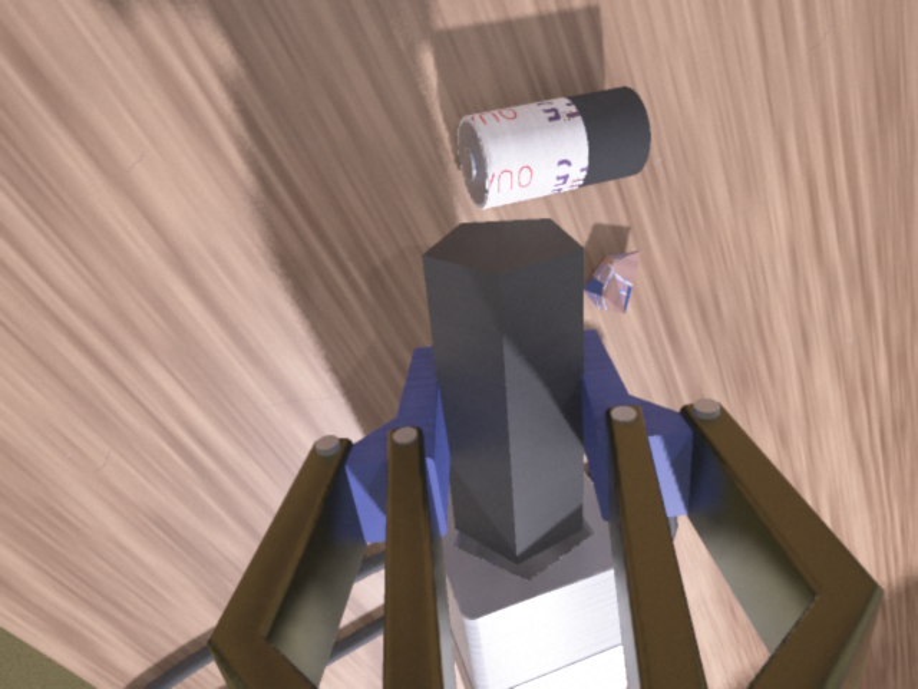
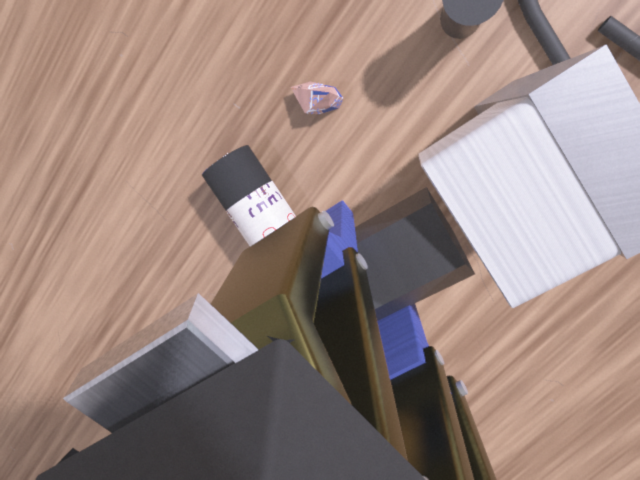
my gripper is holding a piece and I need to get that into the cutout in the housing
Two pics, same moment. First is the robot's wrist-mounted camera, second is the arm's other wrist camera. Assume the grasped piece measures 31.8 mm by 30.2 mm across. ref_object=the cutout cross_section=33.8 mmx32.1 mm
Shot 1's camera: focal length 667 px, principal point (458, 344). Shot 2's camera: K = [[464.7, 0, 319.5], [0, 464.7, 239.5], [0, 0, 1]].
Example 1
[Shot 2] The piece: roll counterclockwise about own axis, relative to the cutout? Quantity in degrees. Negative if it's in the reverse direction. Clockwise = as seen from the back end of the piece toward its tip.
-6
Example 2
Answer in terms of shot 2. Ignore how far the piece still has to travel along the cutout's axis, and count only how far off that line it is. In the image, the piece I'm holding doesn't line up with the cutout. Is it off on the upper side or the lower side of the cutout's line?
lower
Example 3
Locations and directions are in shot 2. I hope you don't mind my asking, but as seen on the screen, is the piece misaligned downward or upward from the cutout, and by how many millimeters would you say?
Downward, 0.8 mm
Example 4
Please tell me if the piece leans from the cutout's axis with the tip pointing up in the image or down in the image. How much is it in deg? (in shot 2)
down, 3°
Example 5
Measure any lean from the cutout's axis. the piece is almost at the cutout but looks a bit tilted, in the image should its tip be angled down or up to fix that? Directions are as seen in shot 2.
its tip should be angled up.
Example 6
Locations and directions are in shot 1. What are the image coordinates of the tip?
(518, 514)
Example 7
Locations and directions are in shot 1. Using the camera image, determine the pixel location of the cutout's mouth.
(521, 522)
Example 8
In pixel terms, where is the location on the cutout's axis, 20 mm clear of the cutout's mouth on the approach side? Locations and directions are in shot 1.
(515, 463)
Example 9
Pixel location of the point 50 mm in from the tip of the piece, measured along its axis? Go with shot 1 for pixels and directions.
(508, 342)
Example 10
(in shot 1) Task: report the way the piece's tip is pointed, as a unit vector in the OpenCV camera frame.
[0.09, 0.87, 0.48]
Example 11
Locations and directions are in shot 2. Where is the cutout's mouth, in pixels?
(459, 222)
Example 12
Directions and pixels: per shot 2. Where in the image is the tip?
(450, 230)
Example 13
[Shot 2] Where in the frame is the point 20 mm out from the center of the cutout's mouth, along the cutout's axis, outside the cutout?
(403, 255)
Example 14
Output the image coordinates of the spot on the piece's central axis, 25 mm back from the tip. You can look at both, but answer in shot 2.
(379, 267)
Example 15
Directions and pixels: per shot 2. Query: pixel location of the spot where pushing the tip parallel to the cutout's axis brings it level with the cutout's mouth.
(460, 224)
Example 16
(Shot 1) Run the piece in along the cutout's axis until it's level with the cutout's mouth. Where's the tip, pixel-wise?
(519, 524)
